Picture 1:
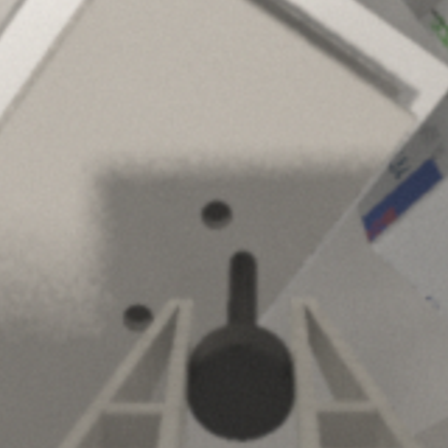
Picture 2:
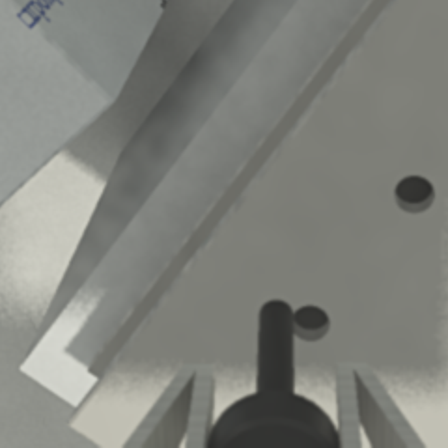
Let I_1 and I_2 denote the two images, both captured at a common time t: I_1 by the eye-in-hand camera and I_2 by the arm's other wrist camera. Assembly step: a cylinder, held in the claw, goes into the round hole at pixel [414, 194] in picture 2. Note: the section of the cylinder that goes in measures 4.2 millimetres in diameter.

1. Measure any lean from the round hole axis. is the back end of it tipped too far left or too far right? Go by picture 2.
right
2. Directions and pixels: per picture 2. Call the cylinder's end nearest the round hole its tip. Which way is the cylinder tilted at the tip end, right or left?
Left
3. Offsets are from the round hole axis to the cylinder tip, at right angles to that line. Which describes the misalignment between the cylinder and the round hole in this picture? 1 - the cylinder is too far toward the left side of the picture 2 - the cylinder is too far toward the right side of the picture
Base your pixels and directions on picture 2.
1
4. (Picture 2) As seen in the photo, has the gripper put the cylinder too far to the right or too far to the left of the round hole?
It has put it too far to the left.
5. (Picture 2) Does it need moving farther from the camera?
No.
